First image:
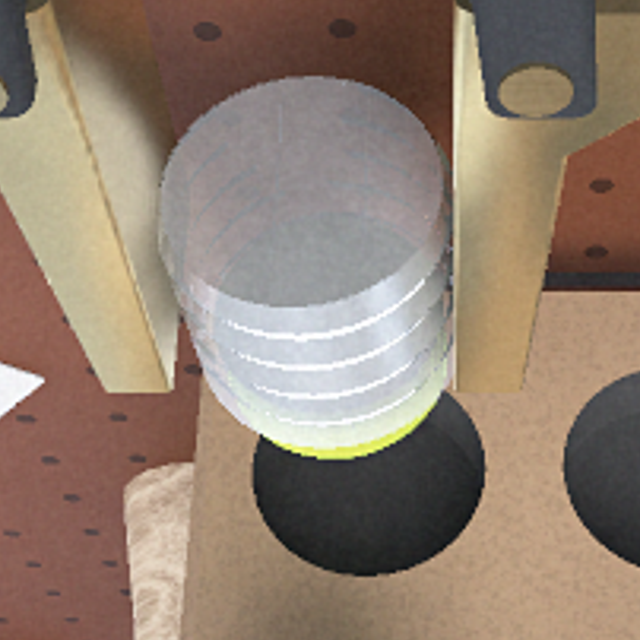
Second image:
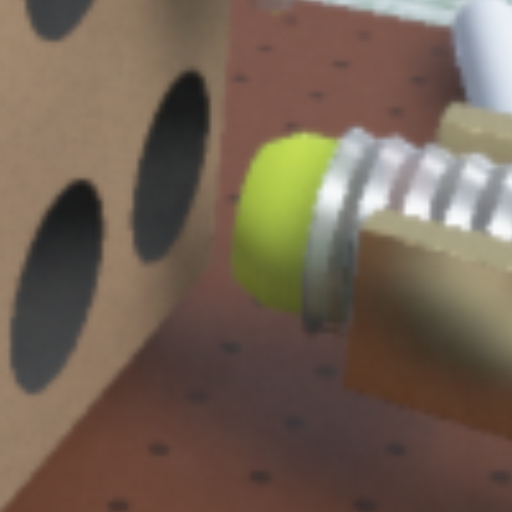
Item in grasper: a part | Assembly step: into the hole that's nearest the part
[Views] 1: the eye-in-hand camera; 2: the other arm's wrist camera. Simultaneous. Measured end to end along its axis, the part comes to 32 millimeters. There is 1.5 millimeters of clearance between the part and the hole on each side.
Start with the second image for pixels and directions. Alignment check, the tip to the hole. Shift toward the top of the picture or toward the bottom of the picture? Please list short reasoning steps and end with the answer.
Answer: Tip at (255, 213), hole at (171, 167)
Gap along the axis ≈ 10.2 mm
Pushed straight in, it lands at (176, 193)
Its miss has a component of 24.4 px toward the bottom of the picture
Scale that way ≈ 8.32 px/mm
Offset = 24.4 / 8.32 = 2.9 mm
Answer: Up

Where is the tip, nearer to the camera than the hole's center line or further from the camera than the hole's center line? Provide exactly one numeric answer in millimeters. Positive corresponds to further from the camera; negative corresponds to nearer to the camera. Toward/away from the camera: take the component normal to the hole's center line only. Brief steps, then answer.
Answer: The second image: tip at (255, 213), hole at (171, 167)
The first image: tip at (343, 380), hole at (368, 467)
Let g be the gap along the axis, d the offset away from the second image's camera, and s the offset downward in the second image
s ≈ 2.9 mm
In the second image it looks 11.0 mm out along the axis: 0.95 g + 0.32 d = 11.0
In the first image it looks -1.5 mm across the axis (right is positive): -0.8 d + 0.6 s = -1.5
Solving: g = 10.2 mm, d = 4.0 mm
Answer: +4.0
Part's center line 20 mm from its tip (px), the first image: (318, 267)
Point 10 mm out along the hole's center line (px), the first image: (363, 422)
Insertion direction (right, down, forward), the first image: [0.00, 0.47, 0.88]
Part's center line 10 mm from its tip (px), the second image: (335, 231)
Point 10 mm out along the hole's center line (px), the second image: (250, 186)
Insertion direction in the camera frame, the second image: [-0.90, -0.21, 0.38]
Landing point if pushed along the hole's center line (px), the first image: (349, 428)

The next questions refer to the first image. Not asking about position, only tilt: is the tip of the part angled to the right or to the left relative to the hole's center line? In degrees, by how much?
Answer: Right, 2 degrees

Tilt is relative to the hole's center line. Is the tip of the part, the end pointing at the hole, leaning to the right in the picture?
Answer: Yes
